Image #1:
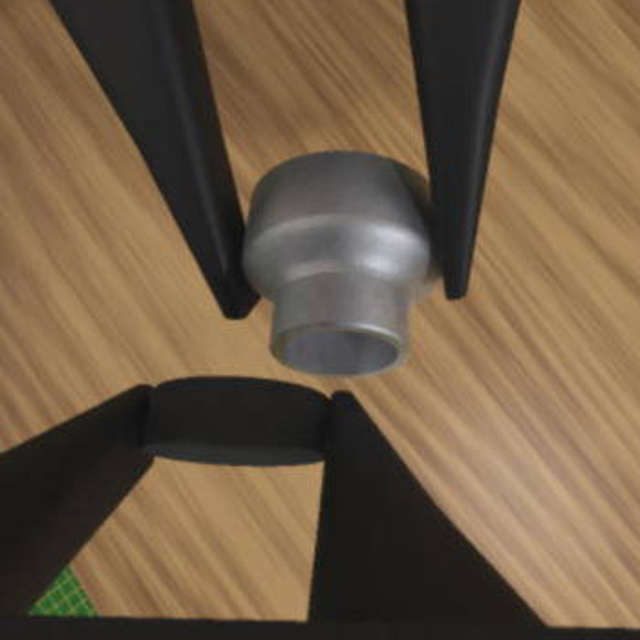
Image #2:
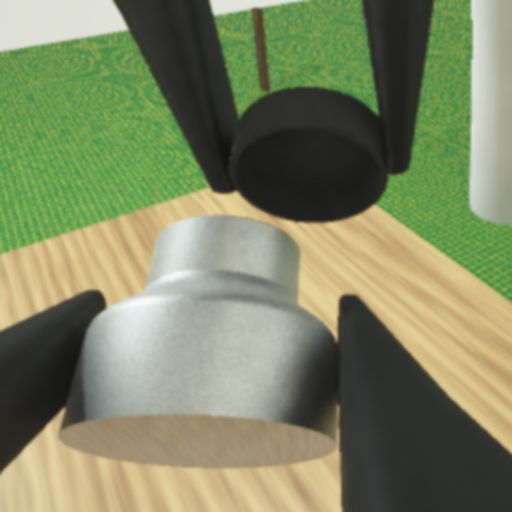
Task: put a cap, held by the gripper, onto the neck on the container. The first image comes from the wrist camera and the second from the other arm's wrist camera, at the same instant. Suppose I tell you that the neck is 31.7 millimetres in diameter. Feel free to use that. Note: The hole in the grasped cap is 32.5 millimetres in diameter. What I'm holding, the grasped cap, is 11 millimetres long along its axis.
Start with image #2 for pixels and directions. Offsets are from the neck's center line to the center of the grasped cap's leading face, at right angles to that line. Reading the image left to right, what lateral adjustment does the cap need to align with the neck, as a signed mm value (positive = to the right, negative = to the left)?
-15.8 mm

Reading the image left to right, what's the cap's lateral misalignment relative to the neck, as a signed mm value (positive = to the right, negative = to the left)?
+15.8 mm

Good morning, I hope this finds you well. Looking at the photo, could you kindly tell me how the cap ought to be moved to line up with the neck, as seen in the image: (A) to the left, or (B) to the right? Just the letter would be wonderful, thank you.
A

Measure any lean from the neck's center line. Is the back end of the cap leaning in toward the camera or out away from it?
away

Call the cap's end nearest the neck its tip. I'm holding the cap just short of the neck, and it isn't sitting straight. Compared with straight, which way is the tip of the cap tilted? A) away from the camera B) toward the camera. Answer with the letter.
B

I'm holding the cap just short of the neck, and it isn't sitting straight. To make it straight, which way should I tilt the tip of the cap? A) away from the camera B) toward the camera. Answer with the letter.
A

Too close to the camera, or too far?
Too close.

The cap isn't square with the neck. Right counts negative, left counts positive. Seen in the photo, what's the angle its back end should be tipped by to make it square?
3°
